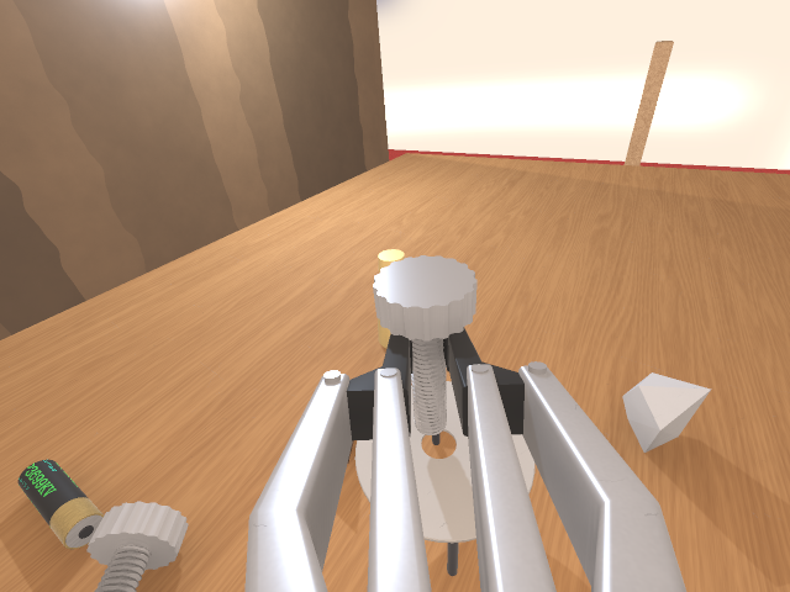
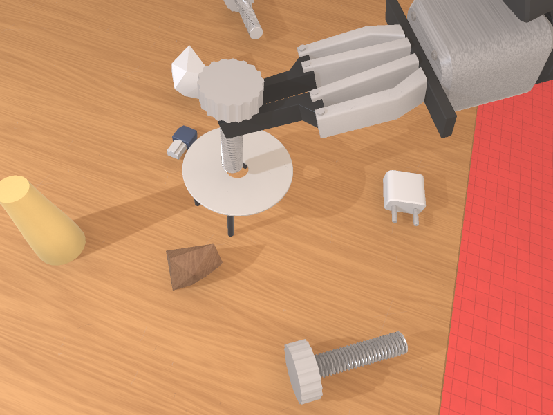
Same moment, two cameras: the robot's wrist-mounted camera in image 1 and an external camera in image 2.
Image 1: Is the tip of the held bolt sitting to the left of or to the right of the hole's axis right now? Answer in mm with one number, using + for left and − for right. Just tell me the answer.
3.8
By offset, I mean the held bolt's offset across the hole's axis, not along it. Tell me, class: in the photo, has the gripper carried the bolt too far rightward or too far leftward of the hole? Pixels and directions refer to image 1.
It has carried it too far leftward.
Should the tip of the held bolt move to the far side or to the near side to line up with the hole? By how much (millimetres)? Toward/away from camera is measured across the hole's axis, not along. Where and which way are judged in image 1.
4.0 mm to the near side
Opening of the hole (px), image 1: [438, 443]
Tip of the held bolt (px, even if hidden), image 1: [430, 422]
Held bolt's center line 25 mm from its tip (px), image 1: [429, 386]
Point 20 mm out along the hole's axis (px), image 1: [438, 416]
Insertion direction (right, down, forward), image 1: [0.06, 0.83, 0.55]
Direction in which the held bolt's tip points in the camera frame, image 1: [0.07, 0.83, 0.55]
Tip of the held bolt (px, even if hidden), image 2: [232, 165]
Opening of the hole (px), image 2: [237, 168]
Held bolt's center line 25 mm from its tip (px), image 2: [232, 143]
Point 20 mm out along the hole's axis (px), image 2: [237, 153]
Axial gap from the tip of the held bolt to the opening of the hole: 10.4 mm
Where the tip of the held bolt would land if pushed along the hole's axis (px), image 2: [232, 173]
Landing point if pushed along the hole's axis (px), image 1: [431, 436]
